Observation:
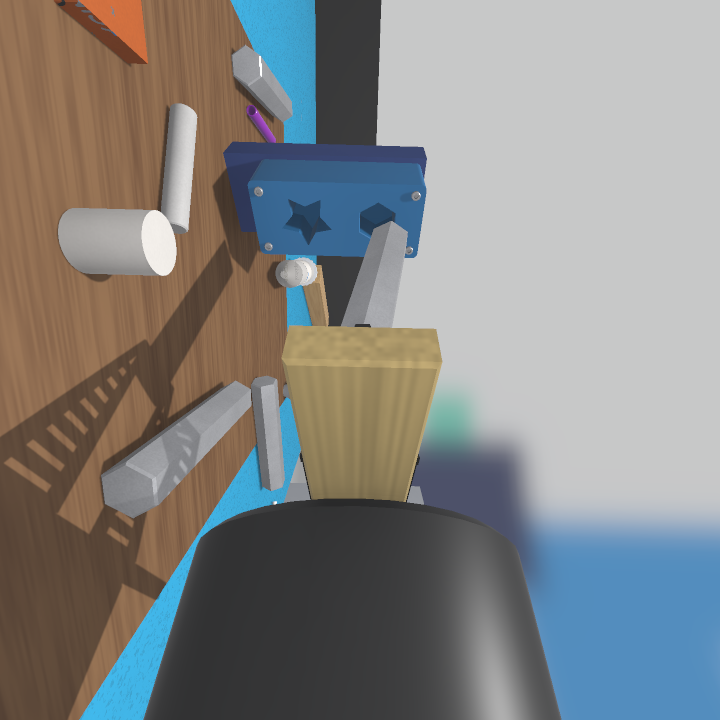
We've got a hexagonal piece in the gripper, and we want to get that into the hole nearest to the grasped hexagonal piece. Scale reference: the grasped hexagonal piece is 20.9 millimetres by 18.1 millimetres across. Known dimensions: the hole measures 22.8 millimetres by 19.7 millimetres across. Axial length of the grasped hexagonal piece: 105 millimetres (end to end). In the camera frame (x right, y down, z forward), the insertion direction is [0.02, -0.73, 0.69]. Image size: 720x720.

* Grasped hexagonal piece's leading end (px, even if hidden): [390, 239]
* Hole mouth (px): [377, 223]
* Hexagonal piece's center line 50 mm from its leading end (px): [377, 290]
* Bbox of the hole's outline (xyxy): [359, 204, 394, 240]
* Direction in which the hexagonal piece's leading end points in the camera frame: [0.17, -0.69, 0.70]
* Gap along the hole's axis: 18.5 mm
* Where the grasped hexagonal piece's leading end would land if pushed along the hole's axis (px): [389, 223]
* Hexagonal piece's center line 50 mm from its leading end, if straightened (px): [394, 294]
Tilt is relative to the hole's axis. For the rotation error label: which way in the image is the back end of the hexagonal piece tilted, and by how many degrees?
Left, 9°
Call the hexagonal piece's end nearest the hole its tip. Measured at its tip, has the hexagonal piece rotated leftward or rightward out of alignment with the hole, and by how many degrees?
Rightward, 9°
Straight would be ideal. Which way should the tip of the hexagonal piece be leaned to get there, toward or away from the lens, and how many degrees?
Toward the lens, 3°
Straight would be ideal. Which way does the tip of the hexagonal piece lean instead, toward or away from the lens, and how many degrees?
Away from the lens, 3°
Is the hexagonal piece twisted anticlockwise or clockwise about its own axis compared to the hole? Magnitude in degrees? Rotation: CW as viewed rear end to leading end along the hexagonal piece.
0°
